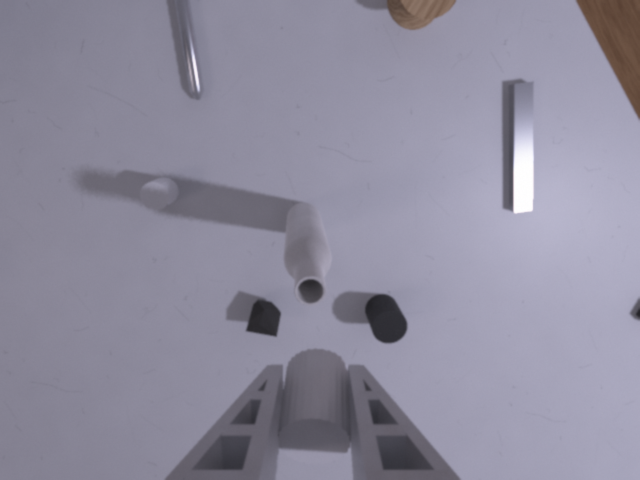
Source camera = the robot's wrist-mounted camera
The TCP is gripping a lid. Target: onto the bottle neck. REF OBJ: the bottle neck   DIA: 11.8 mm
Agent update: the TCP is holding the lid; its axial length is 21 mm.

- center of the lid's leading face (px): [317, 371]
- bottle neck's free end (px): [310, 291]
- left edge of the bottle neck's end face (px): [294, 292]
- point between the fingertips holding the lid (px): [315, 385]
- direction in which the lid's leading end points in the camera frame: [0.04, -0.50, 0.86]
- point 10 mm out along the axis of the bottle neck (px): [311, 302]
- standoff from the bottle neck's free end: 45 mm
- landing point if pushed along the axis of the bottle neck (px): [311, 301]
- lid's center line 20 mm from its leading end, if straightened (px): [322, 422]
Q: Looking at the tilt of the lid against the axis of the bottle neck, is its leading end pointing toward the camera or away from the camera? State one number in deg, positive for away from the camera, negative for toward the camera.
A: -14
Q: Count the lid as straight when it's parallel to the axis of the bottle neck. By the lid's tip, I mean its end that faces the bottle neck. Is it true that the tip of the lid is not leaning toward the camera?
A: No
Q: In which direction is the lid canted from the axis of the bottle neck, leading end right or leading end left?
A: right
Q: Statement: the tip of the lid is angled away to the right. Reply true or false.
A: true
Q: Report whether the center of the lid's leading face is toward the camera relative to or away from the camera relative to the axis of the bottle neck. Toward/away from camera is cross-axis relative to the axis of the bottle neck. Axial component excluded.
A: away
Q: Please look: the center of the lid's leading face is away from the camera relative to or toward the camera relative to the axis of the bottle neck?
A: away
